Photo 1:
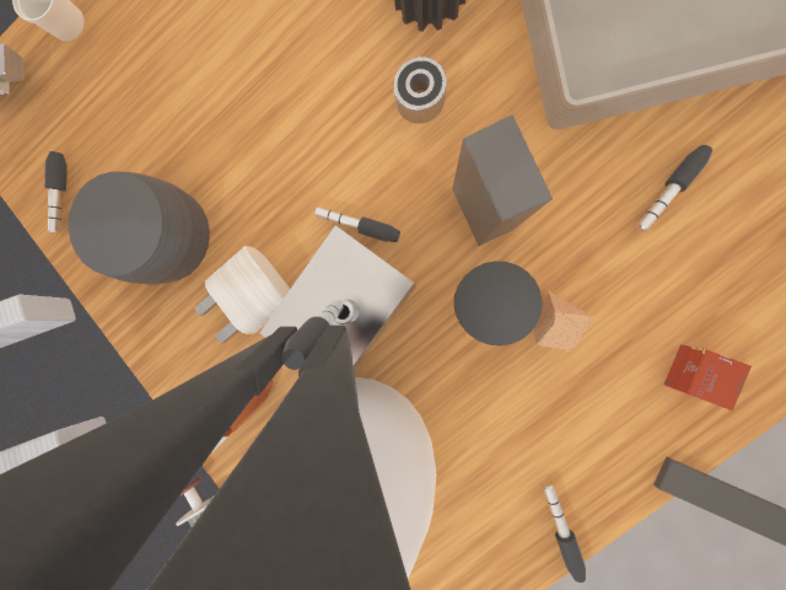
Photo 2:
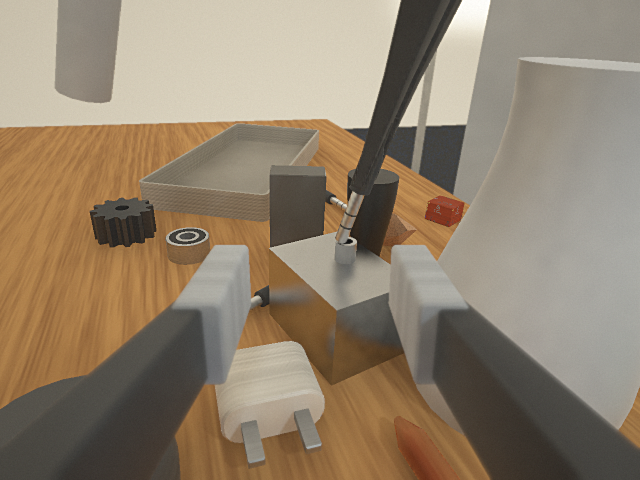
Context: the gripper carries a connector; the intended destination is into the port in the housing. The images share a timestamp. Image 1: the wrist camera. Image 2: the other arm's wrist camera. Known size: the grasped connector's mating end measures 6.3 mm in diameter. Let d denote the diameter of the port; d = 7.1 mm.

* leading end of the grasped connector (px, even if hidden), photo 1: (336, 306)
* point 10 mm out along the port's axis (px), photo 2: (347, 223)
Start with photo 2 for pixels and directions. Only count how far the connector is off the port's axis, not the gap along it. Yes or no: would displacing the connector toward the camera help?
No
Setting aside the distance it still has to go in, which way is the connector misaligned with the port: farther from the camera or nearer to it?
Nearer
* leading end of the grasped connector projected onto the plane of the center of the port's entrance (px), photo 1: (337, 306)
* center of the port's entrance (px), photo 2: (346, 241)
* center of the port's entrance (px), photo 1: (342, 312)
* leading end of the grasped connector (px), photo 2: (340, 240)
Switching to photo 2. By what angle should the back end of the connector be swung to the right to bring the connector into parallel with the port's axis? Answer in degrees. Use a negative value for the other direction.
-15
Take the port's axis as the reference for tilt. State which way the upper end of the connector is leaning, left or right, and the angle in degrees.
Right, 15 degrees
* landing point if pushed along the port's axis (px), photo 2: (340, 242)
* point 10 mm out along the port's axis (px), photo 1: (336, 313)
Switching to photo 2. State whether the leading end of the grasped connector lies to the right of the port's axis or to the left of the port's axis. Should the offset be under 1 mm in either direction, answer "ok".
left
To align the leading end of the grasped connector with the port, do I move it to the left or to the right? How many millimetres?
right, 3.1 mm
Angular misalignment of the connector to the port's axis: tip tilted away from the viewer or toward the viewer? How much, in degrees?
away, 2 degrees
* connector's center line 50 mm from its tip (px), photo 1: (298, 352)
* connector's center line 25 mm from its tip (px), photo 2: (356, 199)
